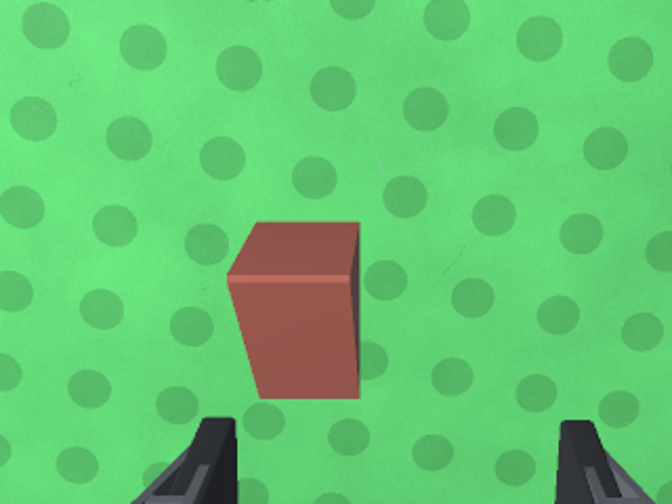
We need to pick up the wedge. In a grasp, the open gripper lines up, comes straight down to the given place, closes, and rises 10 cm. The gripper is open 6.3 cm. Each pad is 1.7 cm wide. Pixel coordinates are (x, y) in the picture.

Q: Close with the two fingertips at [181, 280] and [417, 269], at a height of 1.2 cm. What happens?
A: It's held firmly, and lifts cleanly.
